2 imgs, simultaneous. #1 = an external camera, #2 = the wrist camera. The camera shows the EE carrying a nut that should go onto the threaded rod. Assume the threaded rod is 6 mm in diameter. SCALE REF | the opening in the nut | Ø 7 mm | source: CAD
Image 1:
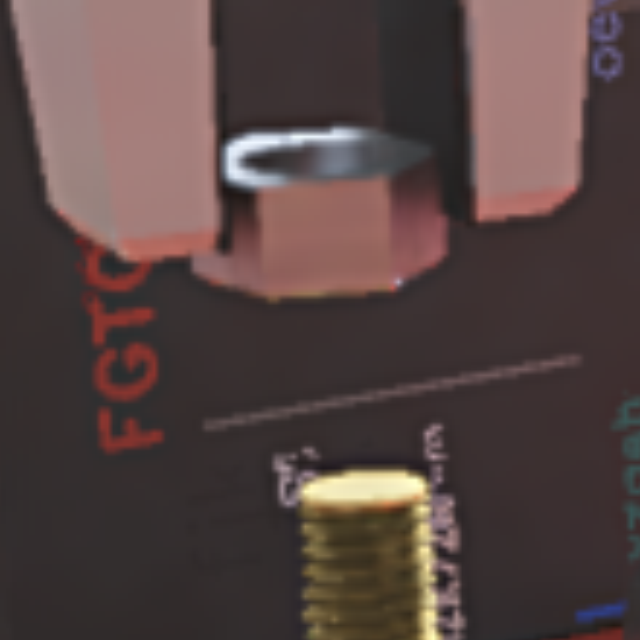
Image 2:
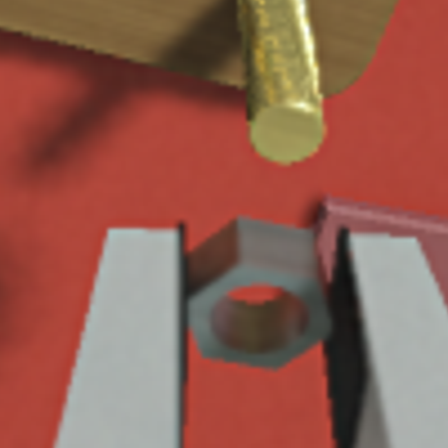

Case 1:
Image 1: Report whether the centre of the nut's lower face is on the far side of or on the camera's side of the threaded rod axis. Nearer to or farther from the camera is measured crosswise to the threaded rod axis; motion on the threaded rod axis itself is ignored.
camera's side

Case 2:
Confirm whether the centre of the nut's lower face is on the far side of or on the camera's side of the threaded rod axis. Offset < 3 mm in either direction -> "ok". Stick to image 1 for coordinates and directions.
camera's side

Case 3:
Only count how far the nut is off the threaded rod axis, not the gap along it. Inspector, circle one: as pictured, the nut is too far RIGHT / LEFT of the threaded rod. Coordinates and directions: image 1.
Left

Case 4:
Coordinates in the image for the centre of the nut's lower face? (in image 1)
(320, 270)

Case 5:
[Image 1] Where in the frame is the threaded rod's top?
(362, 486)

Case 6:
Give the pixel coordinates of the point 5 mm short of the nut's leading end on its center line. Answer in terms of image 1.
(314, 160)

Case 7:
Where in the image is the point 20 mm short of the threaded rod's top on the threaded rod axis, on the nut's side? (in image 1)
(333, 48)

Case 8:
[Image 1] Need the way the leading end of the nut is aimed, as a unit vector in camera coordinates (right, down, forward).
[0.08, 0.97, 0.24]

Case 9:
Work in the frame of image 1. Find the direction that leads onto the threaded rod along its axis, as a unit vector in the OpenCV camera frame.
[0.09, 0.98, 0.17]

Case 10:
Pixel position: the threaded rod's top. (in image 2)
(286, 134)

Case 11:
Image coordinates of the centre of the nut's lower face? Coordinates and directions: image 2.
(256, 268)

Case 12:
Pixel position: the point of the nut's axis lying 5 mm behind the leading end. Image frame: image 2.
(258, 319)

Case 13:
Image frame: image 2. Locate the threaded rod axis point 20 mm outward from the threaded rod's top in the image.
(305, 312)

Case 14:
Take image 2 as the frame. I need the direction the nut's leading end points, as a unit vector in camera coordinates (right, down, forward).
[0.01, -0.70, 0.71]

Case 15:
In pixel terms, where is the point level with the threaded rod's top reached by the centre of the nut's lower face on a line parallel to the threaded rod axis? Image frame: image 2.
(250, 176)

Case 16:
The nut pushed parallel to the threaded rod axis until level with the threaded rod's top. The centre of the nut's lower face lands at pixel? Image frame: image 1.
(336, 510)

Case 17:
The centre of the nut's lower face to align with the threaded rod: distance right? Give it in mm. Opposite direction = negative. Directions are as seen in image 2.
3.1

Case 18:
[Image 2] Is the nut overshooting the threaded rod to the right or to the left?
left

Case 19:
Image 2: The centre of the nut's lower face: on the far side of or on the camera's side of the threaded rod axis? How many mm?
3.8 mm to the far side

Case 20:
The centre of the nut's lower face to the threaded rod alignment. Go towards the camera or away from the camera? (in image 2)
towards
